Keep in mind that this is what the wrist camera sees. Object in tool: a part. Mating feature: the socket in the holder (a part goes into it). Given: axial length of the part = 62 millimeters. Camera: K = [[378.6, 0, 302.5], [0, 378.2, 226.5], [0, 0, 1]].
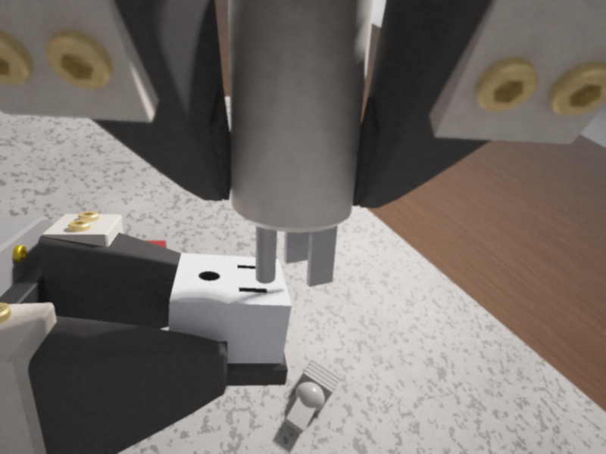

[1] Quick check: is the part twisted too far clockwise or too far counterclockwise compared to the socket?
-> counterclockwise

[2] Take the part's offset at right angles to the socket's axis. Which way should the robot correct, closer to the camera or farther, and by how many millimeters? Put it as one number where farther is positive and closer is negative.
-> +8.5 mm

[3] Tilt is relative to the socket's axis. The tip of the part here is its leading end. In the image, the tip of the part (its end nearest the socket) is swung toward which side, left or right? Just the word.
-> right

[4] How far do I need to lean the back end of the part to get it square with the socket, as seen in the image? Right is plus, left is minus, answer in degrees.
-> 6°

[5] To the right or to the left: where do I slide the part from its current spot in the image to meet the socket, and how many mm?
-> To the left, 14.0 mm

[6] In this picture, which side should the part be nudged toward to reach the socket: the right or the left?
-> It should be nudged toward the left.
